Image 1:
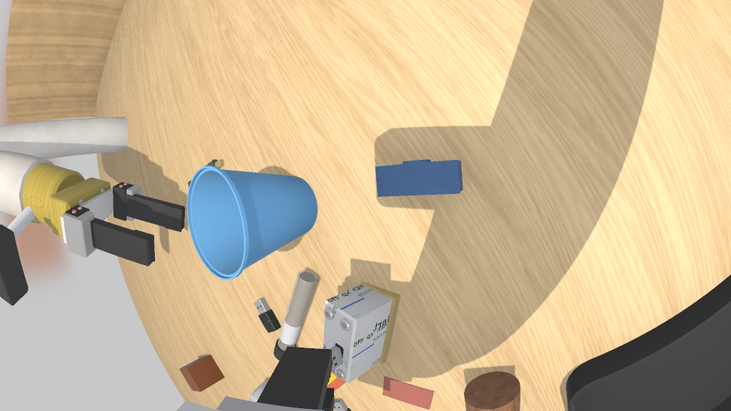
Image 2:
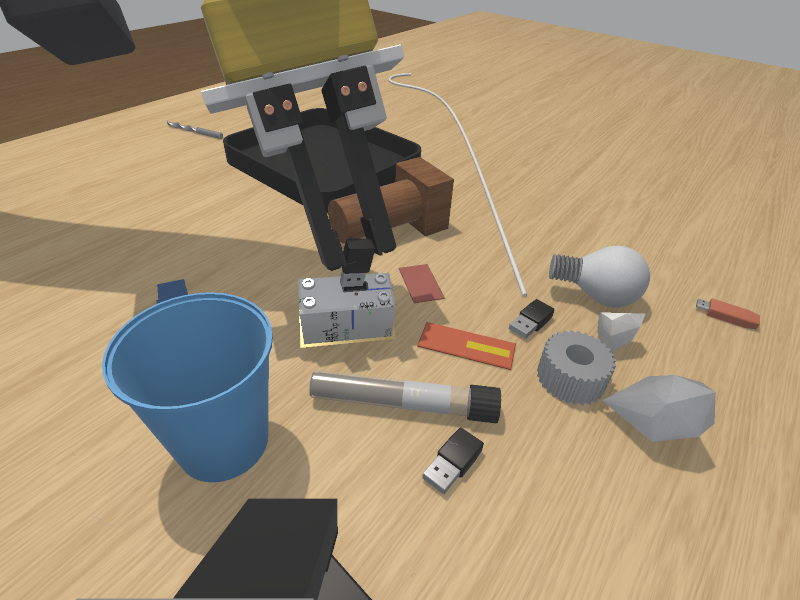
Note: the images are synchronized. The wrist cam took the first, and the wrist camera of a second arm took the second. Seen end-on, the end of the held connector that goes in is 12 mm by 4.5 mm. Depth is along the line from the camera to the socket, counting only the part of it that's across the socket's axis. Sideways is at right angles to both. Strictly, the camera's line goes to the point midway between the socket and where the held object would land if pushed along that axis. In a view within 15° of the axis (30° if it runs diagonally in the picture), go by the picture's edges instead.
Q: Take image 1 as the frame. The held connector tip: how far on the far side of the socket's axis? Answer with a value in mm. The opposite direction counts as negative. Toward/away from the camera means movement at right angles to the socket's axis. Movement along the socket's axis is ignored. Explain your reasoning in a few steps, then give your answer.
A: Image 1: tip at (339, 353), socket at (338, 354)
Image 2: tip at (351, 283), socket at (355, 286)
Let g be the gap along the axis, d the offset away from image 1's camera, and s the offset downward in image 1
s ≈ 0.0 mm
In image 1 it looks -0.2 mm out along the axis: 0.85 g + 0.53 d = -0.2
In image 2 it looks -2.1 mm across the axis (right is positive): 0.87 d + 0.49 s = -2.1
Solving: g = 1.3 mm, d = -2.4 mm
So: -2.4
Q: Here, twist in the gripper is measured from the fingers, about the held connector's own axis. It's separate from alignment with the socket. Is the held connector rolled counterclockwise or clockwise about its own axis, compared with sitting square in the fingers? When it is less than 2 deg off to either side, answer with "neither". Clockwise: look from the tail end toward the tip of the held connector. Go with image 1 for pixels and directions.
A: clockwise
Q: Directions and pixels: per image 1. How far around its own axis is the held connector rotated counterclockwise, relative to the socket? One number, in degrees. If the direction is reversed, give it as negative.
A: 7
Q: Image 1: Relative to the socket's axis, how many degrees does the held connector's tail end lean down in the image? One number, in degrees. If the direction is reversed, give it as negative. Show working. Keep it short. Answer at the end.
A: Tip at (339, 353)
10 mm back along its center line: (326, 363)
If it were straight, that would be at (325, 361)
The difference has a component of 2.7 px down in the image
At about 1.8 px/mm, that's 2.7 / 1.8 = 1.5 mm
Its tail end leans asin(1.5 / 10) = 9° that way, so its tip points up in the image
So: 9
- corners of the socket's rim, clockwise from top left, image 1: (336, 344), (342, 348), (341, 363), (335, 359)
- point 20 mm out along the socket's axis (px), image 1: (311, 369)
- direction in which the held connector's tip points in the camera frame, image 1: [0.62, -0.28, 0.73]
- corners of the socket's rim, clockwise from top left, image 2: (343, 284), (365, 282), (366, 289), (344, 291)
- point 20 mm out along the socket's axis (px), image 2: (355, 262)
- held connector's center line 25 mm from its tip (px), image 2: (359, 250)
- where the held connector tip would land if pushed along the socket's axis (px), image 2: (351, 285)
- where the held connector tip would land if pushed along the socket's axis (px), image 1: (340, 352)
